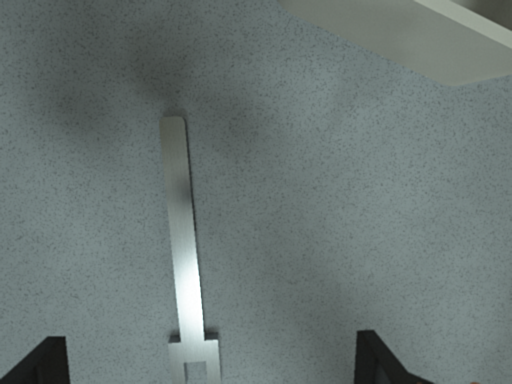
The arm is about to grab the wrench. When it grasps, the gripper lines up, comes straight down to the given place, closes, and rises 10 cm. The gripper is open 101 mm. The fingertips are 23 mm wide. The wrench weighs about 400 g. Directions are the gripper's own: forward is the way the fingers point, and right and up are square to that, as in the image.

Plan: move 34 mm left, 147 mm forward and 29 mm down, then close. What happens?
It's held firmly, and lifts cleanly.

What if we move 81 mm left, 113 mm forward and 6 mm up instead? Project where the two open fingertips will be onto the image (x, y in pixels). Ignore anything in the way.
(30, 244) and (182, 243)

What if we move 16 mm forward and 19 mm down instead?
(93, 379) and (339, 373)

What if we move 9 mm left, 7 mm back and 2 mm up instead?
(30, 375) and (336, 368)

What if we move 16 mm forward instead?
(90, 336) and (341, 331)

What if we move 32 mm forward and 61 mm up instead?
(95, 178) and (337, 177)
